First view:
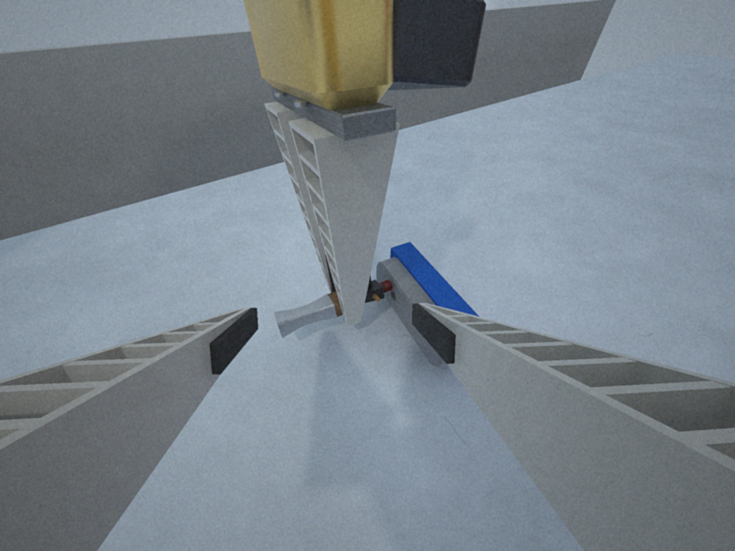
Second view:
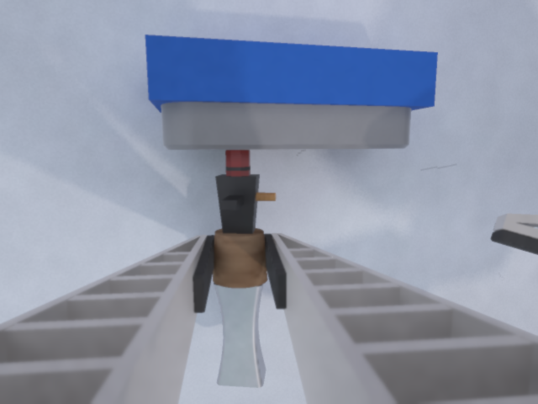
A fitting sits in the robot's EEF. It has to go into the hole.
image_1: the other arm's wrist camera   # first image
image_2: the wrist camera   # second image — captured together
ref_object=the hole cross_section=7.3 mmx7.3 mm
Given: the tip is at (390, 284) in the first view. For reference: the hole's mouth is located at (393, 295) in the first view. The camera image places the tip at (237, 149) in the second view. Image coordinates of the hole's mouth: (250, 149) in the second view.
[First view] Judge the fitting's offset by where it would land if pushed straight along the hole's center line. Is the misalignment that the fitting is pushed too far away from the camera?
No
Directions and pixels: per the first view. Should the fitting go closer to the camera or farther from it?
Farther
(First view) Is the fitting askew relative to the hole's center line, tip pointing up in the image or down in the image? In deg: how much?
0 deg
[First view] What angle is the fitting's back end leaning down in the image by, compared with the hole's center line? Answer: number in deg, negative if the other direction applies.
0
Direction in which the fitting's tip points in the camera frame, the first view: [0.91, -0.31, 0.27]
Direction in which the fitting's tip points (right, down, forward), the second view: [-0.01, -0.99, -0.15]
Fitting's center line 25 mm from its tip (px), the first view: (355, 297)
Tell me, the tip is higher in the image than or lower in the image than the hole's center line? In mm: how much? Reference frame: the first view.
7.1 mm higher
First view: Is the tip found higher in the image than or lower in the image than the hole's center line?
Higher
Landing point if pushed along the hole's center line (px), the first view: (390, 284)
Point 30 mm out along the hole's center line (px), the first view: (351, 310)
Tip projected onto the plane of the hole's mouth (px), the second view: (237, 149)
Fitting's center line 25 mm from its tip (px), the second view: (239, 231)
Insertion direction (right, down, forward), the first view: [0.91, -0.31, 0.27]
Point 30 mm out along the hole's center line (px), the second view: (251, 241)
